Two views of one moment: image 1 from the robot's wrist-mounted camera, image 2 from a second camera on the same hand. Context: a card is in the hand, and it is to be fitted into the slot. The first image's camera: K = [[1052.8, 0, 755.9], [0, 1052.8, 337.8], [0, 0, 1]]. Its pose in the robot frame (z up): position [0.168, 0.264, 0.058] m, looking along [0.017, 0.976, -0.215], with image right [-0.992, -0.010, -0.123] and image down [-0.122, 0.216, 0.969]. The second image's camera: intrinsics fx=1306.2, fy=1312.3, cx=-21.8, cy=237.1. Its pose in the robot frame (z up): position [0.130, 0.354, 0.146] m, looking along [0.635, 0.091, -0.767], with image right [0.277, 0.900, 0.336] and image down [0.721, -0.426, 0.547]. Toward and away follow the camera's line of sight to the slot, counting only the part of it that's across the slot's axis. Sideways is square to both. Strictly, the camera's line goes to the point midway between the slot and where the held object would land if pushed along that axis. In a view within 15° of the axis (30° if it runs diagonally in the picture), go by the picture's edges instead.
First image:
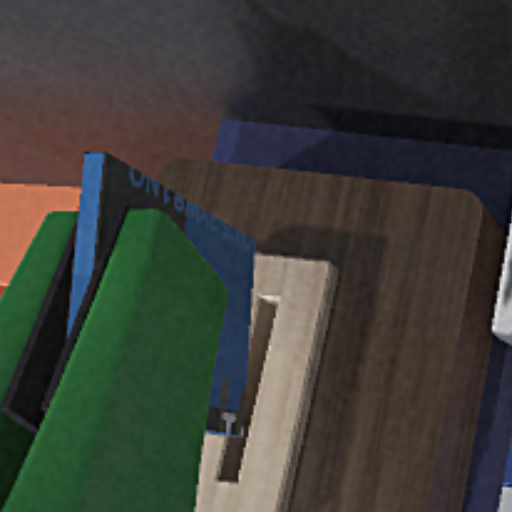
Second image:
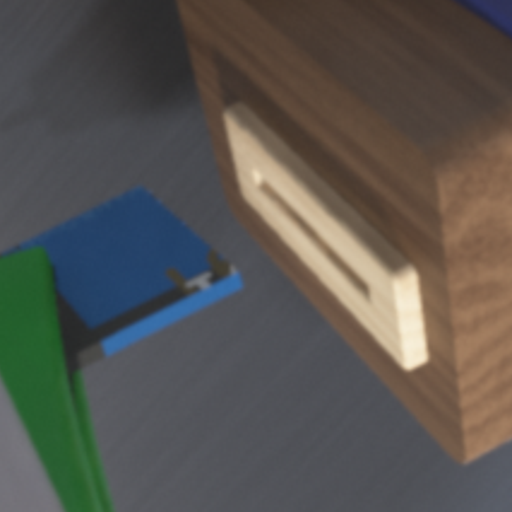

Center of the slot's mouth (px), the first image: (248, 387)
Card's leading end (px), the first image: (241, 337)
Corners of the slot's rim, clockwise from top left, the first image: (259, 297), (278, 299), (236, 481), (217, 478)
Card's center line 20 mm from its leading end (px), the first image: (153, 303)
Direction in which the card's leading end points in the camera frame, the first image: [-0.03, 0.17, 0.98]
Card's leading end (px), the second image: (189, 232)
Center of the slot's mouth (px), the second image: (308, 232)
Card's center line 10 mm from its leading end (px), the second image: (113, 270)
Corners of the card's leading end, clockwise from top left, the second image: (141, 184), (239, 271), (243, 286), (145, 198)
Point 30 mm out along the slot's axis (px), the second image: (78, 349)
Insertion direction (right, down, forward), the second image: [0.89, -0.44, 0.07]
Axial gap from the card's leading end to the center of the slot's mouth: 12.3 mm
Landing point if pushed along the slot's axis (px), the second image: (283, 184)
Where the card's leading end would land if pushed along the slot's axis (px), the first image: (287, 358)
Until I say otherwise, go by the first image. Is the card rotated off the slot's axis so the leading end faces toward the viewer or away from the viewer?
Away
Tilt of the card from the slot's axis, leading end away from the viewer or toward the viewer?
Away
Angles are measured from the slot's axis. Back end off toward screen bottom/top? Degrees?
Toward screen bottom, 2°
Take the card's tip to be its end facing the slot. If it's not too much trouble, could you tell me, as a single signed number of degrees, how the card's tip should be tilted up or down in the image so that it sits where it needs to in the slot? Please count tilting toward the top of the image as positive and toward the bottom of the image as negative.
-2°
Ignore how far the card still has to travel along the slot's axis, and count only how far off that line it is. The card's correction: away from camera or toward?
Away from the camera.
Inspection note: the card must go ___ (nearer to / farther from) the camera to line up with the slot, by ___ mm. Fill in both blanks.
Farther from, 3.0 mm
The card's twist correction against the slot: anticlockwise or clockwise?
The twist correction is clockwise.
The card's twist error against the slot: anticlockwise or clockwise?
The twist error is anticlockwise.
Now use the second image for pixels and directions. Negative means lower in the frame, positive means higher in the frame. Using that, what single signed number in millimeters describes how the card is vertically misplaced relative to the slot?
+6.2 mm
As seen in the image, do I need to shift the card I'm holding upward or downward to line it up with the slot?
downward
